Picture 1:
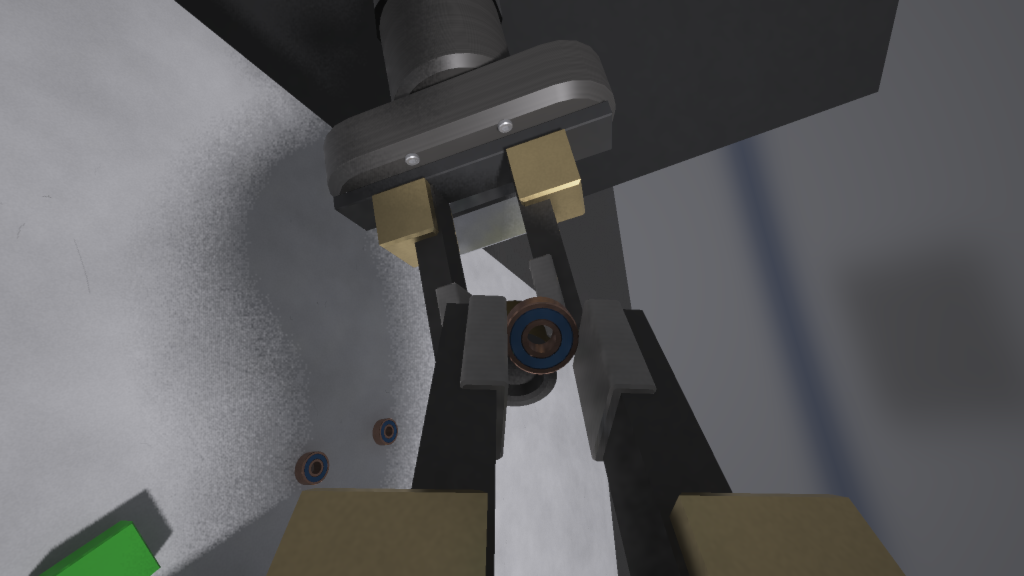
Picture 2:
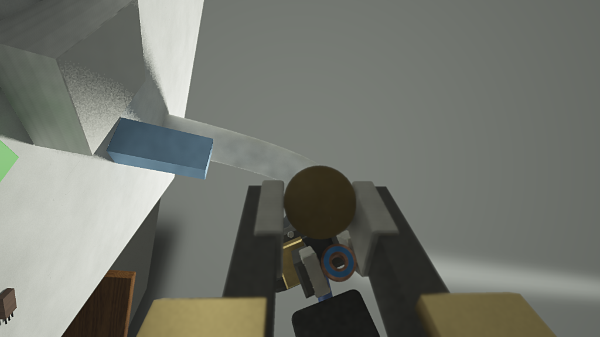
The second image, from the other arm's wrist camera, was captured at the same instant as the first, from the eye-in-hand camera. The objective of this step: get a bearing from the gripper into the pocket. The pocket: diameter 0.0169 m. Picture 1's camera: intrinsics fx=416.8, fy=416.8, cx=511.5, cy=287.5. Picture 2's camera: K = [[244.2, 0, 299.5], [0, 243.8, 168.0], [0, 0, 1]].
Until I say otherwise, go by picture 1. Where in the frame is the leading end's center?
(539,331)
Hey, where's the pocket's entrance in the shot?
(516,379)
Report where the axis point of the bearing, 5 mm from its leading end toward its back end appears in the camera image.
(541,337)
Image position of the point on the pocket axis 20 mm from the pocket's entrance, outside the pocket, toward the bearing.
(518,435)
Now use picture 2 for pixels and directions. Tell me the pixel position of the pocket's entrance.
(312,204)
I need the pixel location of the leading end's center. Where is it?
(338,261)
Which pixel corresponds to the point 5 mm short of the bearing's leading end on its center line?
(338,263)
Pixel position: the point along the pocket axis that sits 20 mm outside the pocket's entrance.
(308,205)
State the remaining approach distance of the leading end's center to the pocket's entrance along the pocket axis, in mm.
14.0 mm
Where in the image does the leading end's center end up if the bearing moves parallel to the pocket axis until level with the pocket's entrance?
(345,267)
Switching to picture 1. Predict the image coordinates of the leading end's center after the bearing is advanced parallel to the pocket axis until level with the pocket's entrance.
(534,297)
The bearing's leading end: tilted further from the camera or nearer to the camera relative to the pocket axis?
further
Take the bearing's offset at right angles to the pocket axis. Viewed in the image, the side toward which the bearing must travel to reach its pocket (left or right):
Left
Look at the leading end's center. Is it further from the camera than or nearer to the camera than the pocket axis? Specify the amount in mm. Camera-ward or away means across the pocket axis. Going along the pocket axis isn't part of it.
nearer, 28.7 mm
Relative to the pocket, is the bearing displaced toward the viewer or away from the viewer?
Toward the viewer
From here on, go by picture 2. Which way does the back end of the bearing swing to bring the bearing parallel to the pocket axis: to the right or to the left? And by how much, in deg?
left, 7°
